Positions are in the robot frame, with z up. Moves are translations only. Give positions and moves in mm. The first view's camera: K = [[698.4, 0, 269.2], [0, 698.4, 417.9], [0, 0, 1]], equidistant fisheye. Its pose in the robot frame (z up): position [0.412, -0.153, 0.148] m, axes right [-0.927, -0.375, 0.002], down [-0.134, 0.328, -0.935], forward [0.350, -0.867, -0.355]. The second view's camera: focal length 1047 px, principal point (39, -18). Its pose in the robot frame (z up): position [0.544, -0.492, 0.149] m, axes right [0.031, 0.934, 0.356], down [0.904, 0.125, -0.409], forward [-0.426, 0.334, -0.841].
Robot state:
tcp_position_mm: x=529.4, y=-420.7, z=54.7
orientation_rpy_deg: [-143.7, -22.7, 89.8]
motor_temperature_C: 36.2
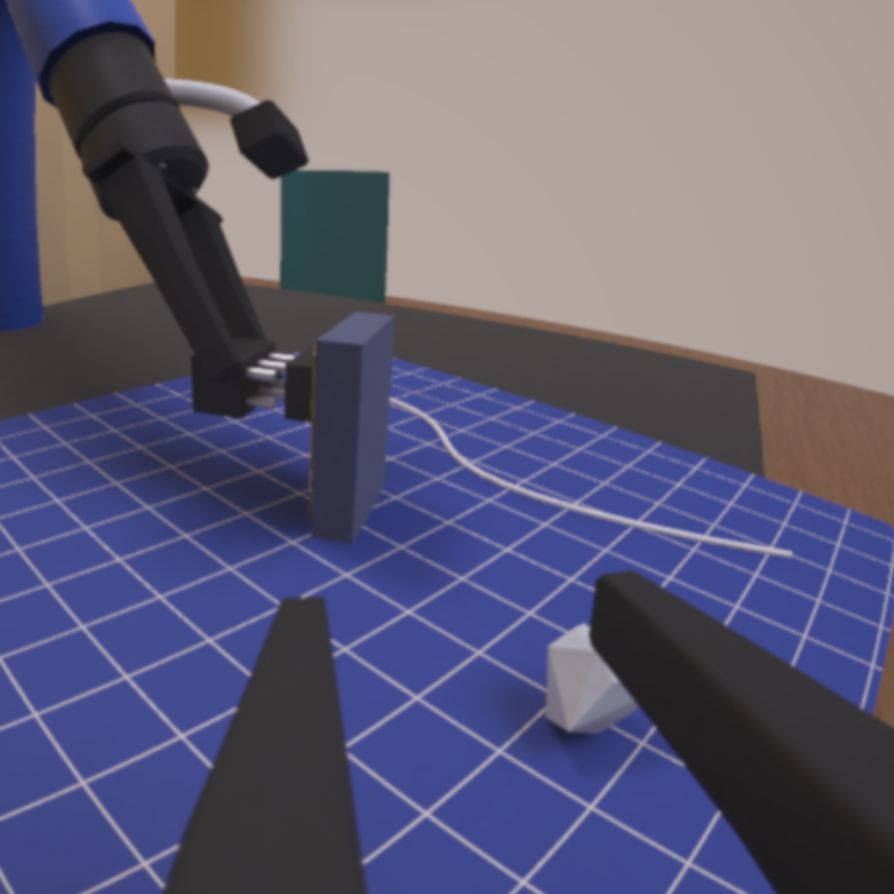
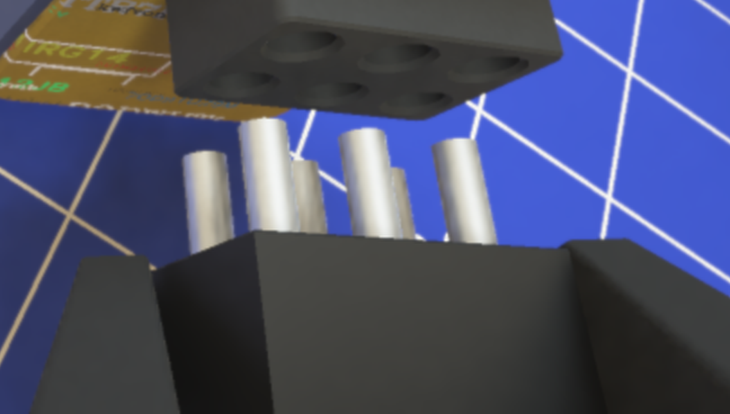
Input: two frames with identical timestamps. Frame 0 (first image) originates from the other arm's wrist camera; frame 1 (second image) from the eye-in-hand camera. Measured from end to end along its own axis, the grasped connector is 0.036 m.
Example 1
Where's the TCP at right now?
x=529.4, y=-420.7, z=54.7
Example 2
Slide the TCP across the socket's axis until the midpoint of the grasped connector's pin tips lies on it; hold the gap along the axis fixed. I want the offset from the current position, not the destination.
x=0.0, y=3.9, z=3.2
